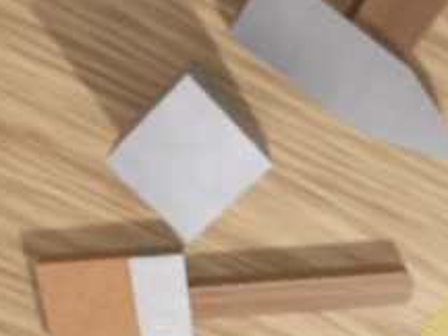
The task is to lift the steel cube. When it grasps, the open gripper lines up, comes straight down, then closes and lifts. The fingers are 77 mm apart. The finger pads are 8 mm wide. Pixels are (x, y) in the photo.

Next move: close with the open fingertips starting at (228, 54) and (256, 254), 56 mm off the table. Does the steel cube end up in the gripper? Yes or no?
No
